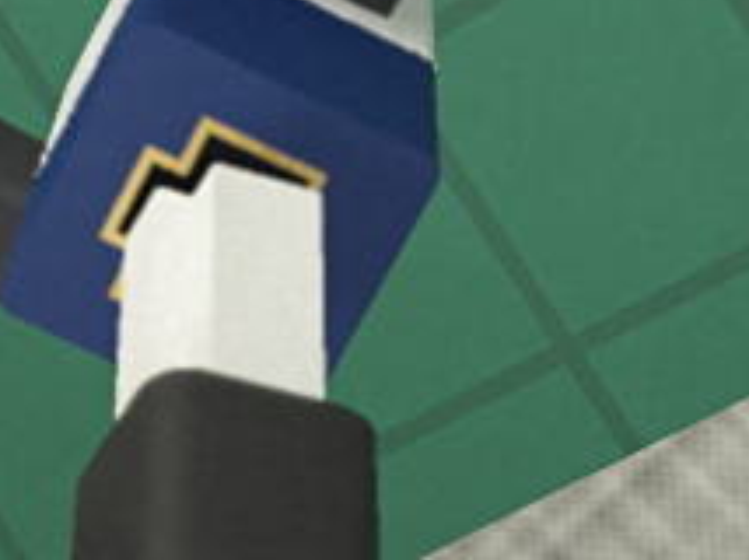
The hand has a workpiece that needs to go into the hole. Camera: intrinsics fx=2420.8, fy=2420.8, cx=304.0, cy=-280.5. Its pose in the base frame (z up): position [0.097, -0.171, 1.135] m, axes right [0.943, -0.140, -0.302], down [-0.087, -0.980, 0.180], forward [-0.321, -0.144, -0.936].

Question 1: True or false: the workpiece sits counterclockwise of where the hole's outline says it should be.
True.

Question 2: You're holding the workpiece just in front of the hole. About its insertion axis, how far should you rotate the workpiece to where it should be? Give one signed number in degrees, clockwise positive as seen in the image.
+2°

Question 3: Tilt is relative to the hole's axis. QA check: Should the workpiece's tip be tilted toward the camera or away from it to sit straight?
The tip should be tilted 24° away from the camera.

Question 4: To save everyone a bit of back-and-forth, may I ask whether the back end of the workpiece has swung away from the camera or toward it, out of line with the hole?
Away

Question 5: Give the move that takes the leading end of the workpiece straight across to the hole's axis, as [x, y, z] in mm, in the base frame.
[-1.4, -2.1, 0.2]

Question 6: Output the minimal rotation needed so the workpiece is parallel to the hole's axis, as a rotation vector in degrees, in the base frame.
[-24, 1, 7]

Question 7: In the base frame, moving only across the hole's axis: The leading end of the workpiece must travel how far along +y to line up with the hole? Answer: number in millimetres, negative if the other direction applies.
-2.1

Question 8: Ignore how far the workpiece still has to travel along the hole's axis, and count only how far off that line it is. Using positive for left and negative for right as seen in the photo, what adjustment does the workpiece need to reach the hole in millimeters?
+0.7 mm

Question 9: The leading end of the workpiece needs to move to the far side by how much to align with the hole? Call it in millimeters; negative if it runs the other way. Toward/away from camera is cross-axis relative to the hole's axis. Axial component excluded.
2.4

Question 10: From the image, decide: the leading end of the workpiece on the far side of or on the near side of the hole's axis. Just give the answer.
near side

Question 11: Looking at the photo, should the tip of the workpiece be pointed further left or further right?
It should be pointed further right.

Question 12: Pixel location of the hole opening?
[217, 235]

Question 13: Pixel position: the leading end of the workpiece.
[228, 235]

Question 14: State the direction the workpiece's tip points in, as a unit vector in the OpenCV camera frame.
[-0.01, -0.62, 0.78]

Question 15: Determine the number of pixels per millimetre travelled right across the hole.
16.3

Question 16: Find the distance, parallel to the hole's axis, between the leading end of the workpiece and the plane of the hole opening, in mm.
4.6 mm

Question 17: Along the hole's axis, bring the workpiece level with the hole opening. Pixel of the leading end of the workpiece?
[233, 201]
